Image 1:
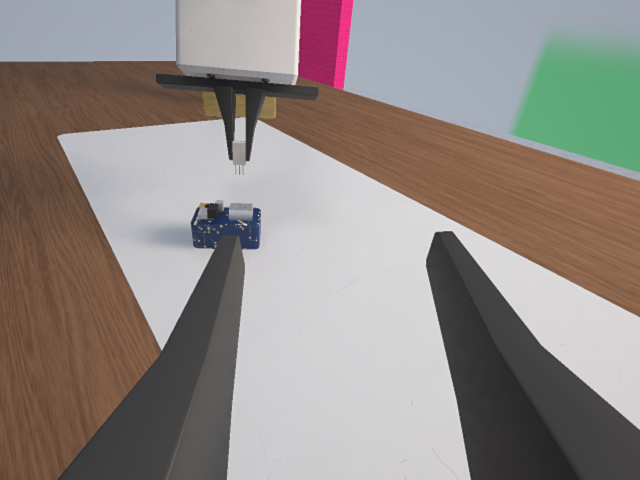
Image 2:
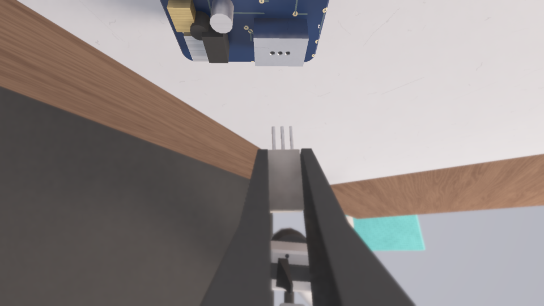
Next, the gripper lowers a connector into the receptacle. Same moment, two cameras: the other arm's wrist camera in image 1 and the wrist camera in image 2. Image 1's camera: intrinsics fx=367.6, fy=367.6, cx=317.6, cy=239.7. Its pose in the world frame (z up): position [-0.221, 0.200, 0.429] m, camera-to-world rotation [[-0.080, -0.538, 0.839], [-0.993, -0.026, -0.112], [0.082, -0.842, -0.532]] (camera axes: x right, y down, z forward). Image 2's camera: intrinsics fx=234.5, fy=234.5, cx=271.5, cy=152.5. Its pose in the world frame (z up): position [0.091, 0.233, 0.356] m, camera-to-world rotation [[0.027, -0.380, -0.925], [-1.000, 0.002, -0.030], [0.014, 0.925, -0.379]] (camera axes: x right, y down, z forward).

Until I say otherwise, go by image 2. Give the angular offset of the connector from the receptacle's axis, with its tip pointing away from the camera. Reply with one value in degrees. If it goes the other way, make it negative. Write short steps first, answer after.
Tip at [282, 126]
20 mm back along its center line: [285, 195]
If it were straight, that would be at [284, 195]
The difference has a component of 0.1 px away from the camera
At about 0.82 px/mm, that's 0.1 / 0.82 = 0.1 mm
Its back end leans asin(0.1 / 20) = 0° that way
So: 0
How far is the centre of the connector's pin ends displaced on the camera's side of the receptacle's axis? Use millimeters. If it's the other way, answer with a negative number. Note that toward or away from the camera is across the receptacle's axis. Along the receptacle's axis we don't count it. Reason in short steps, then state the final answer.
Image 2: tip at [282, 126], receptacle at [280, 53]
Image 1: tip at [239, 174], receptacle at [241, 206]
Let g be the gap along the axis, d the offset away from image 2's camera, and s the offset to the right in image 2
s ≈ -0.2 mm
In image 2 it looks 19.7 mm out along the axis: 0.7 g + 0.71 d = 19.7
In image 1 it looks 23.1 mm out along the axis: 0.89 g - 0.46 d - 0.01 s = 23.1
Solving: g = 26.7 mm, d = 1.4 mm
So: -1.4
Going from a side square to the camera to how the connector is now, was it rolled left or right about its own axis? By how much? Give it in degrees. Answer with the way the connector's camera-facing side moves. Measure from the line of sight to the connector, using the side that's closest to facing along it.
Right, 4°
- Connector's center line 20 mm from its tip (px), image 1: [239, 147]
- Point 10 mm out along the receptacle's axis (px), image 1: [240, 194]
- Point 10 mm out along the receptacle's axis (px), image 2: [280, 77]
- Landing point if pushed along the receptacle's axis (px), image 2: [279, 56]
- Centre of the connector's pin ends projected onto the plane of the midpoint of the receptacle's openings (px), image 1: [240, 207]
